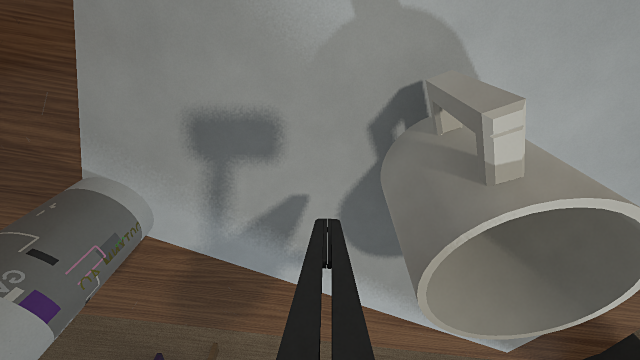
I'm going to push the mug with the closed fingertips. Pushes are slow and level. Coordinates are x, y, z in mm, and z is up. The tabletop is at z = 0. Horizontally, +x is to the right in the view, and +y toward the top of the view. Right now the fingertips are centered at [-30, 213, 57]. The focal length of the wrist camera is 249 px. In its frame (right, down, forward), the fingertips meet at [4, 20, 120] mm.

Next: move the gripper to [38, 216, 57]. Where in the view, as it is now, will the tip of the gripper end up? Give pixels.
[472, 220]

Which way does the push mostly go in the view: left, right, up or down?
right

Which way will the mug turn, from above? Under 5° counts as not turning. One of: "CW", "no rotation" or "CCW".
no rotation
